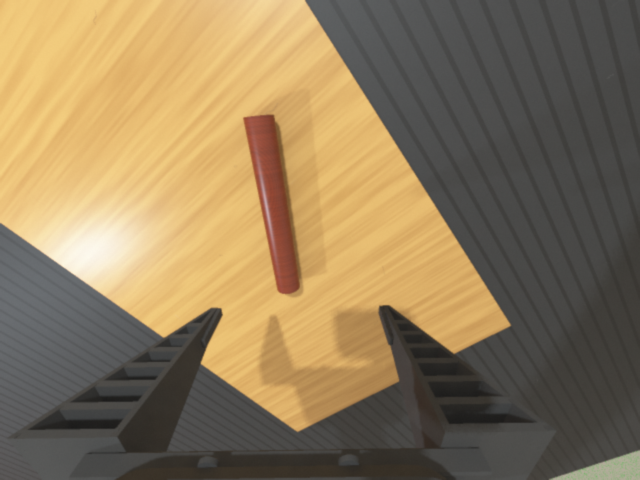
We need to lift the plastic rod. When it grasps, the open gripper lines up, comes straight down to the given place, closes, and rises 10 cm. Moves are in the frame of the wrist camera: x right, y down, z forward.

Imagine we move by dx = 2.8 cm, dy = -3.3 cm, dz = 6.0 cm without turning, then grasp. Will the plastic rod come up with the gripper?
No
